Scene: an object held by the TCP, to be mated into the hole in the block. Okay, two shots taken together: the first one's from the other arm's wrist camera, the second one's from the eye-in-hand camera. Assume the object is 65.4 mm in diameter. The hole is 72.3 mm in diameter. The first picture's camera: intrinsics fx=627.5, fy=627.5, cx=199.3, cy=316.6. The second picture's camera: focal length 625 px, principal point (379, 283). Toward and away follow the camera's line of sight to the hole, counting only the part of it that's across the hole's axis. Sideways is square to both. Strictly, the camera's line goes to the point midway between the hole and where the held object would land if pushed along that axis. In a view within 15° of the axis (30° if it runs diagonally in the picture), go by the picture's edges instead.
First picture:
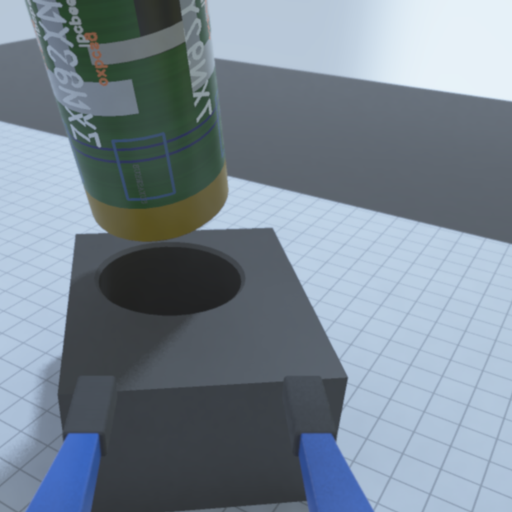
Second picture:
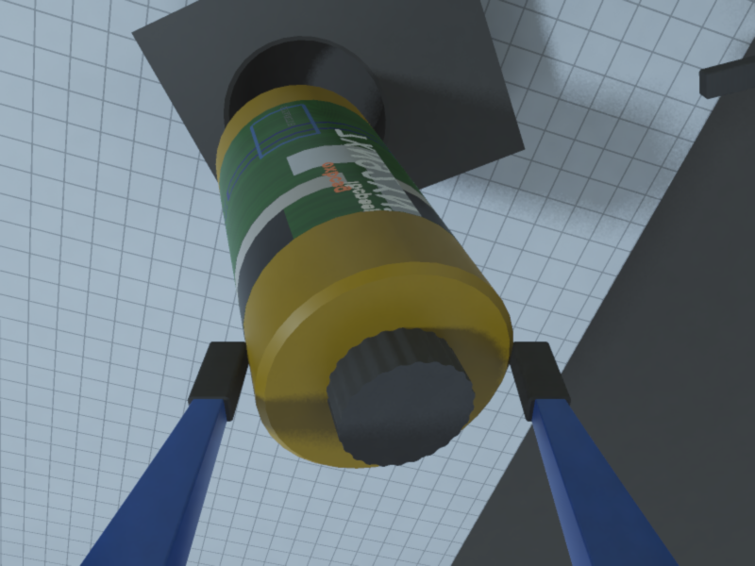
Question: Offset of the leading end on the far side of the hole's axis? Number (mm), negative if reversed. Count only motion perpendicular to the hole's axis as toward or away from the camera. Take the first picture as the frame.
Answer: 1.4
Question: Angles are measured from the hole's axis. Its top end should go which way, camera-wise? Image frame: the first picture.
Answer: Away from the camera.
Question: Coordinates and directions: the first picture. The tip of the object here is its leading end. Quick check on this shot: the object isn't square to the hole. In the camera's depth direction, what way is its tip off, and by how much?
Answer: Away from the camera, 14°
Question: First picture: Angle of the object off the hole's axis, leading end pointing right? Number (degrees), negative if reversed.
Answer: 9
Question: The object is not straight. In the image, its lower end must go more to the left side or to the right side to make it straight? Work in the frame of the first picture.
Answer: left
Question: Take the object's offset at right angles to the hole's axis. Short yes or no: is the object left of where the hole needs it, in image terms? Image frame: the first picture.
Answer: Yes
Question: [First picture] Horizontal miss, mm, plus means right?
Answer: -4.4 mm
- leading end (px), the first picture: (160, 199)
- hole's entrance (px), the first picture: (170, 275)
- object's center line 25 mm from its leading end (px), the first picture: (150, 153)
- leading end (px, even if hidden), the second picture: (298, 163)
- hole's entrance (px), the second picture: (307, 124)
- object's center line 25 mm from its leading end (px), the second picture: (309, 190)
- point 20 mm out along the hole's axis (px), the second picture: (302, 137)
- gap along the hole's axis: 40.3 mm
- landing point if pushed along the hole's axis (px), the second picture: (307, 133)
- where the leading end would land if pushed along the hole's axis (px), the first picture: (161, 273)
